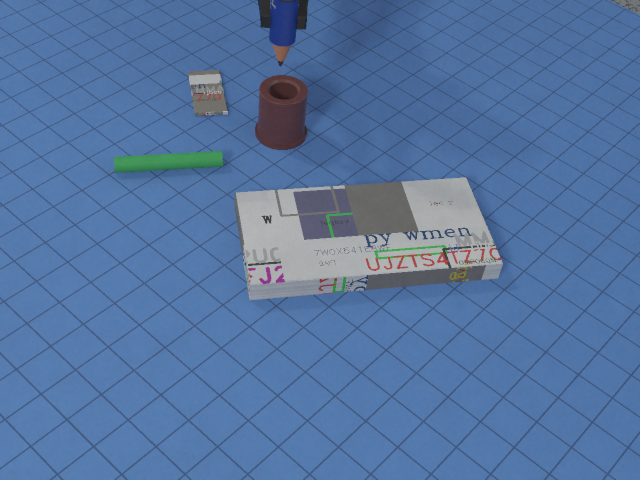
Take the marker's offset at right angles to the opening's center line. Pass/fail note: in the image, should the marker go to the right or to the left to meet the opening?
To the right
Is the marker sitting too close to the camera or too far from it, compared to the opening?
Too close
